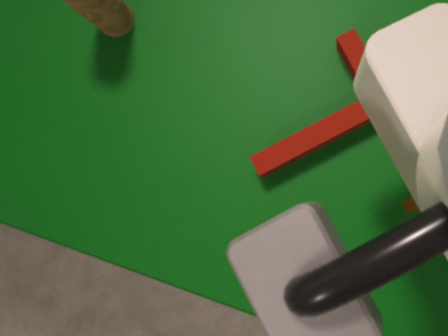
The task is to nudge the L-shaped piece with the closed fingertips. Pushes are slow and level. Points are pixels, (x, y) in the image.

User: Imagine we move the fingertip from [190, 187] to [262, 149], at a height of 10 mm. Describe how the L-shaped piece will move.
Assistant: It slides along with almost no turn.
